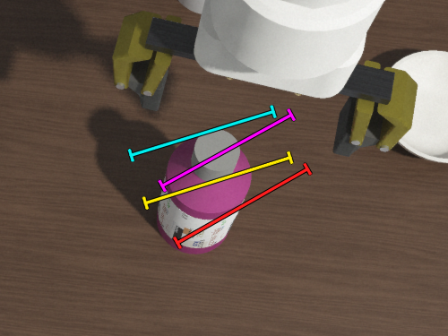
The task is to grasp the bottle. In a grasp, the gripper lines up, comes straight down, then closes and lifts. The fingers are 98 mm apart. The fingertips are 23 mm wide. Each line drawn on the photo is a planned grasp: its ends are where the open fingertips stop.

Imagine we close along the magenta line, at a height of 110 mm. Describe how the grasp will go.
It's held firmly, and lifts cleanly.
